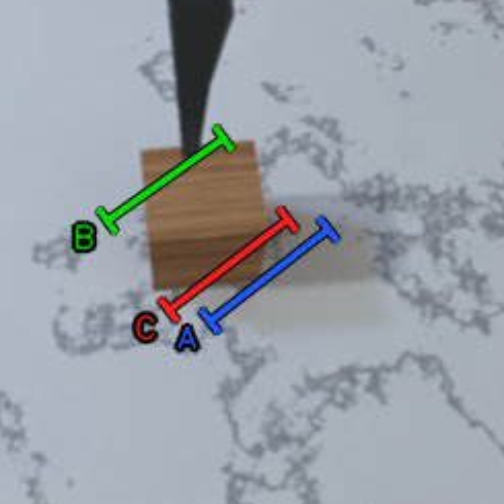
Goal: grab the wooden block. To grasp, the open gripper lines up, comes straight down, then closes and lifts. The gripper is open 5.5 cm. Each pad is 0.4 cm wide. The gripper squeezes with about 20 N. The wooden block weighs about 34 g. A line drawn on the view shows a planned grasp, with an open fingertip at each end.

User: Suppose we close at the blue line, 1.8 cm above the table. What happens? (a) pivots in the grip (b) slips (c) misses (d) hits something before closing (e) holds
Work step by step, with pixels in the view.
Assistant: Open fingertips: [210, 321] and [328, 229]
Way in: clear.
Between the pads: nothing. They close 0.4 cm to the side of it.
Answer: c
